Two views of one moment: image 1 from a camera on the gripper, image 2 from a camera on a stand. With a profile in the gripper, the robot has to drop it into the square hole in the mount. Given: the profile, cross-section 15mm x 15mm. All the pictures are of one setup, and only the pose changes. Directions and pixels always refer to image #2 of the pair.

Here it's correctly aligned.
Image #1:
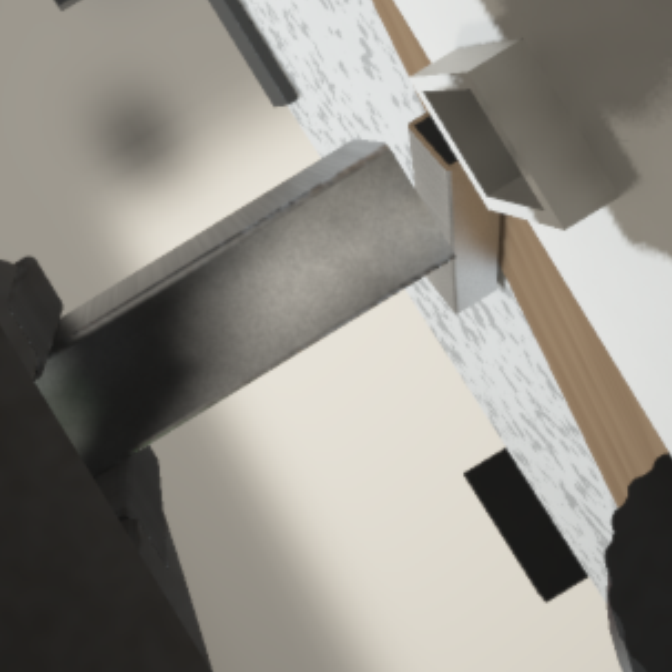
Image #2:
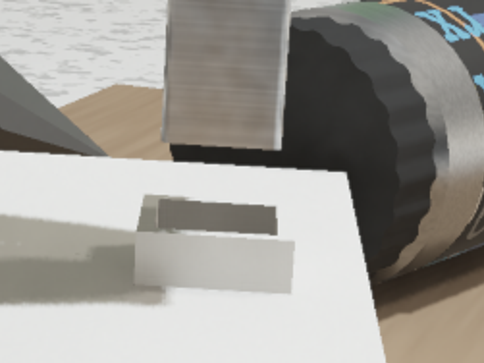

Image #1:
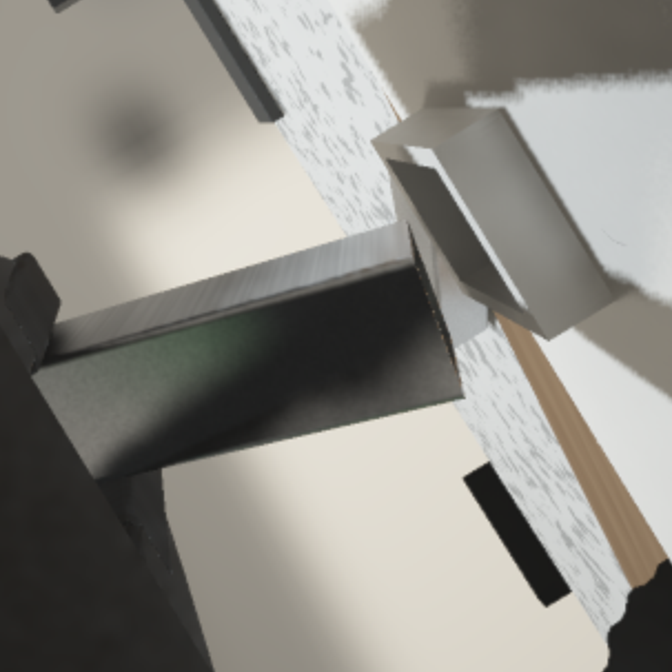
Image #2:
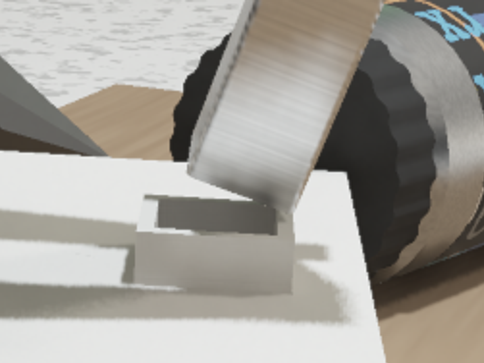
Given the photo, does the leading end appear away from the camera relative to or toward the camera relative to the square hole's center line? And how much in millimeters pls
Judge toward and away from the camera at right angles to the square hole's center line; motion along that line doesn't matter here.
away, 6.6 mm
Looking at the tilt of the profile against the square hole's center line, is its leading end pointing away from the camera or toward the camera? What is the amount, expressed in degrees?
away, 11.0 degrees

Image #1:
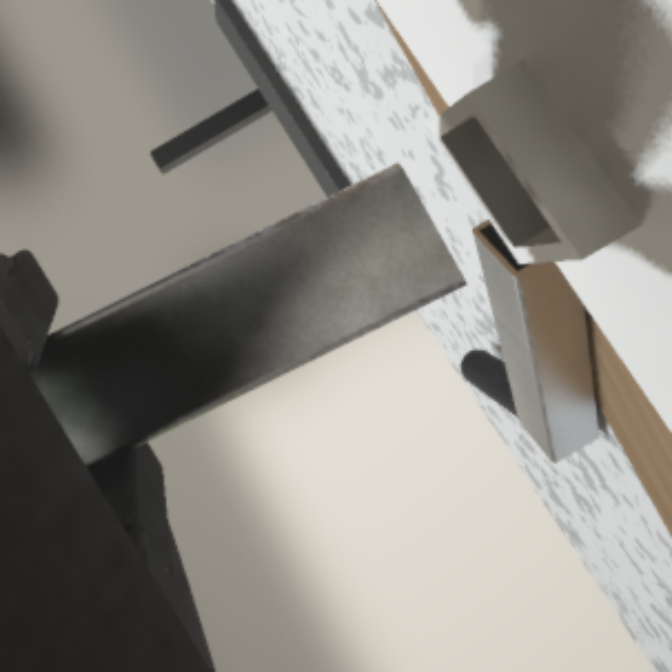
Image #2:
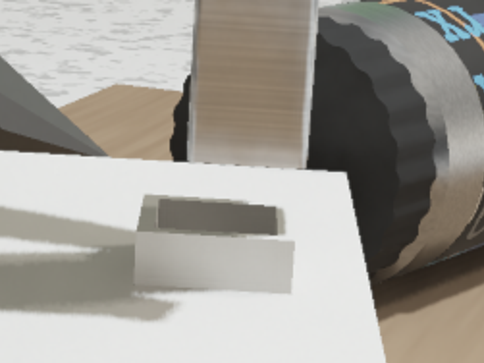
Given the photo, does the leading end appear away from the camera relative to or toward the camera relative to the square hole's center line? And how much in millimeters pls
toward, 0.2 mm
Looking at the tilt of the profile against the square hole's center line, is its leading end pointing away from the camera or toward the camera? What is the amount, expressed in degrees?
away, 4.0 degrees

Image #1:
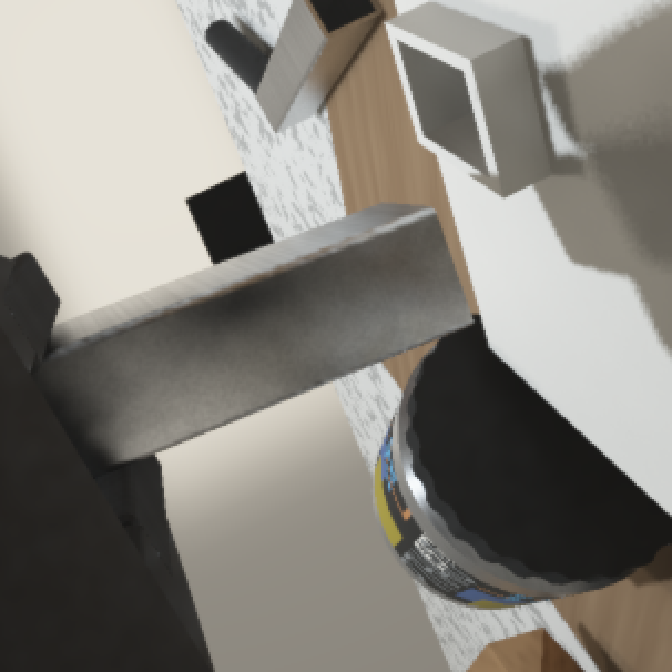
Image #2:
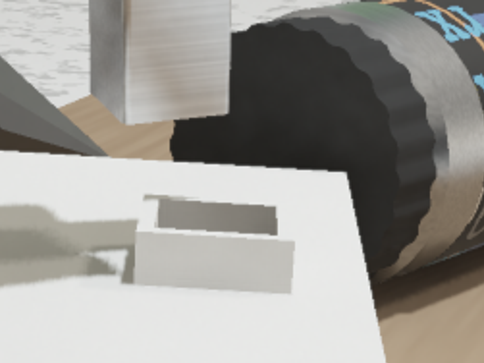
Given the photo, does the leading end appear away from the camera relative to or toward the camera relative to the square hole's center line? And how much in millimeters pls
away, 14.1 mm
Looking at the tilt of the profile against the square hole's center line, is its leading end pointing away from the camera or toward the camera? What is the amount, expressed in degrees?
away, 7.8 degrees

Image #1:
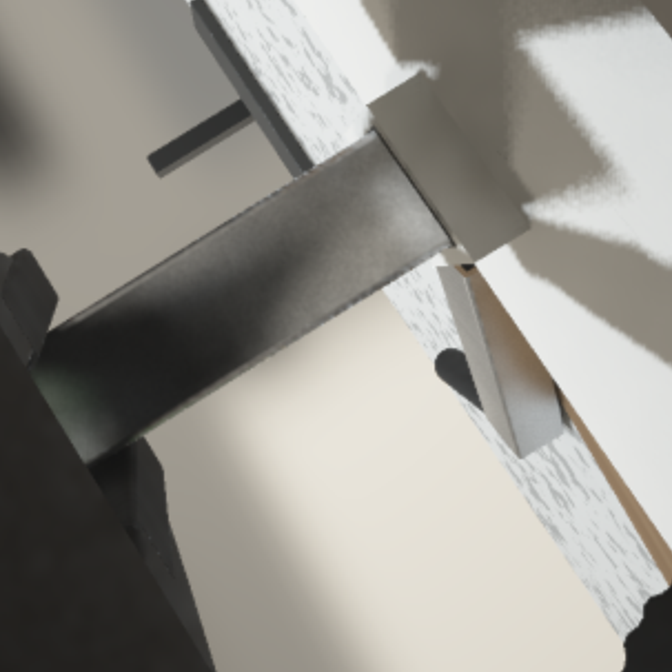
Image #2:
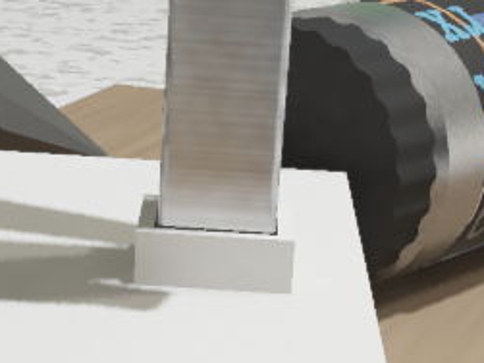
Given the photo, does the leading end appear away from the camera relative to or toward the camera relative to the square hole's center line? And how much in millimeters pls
away, 0.1 mm
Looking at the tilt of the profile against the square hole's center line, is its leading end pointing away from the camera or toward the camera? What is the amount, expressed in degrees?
toward, 0.2 degrees
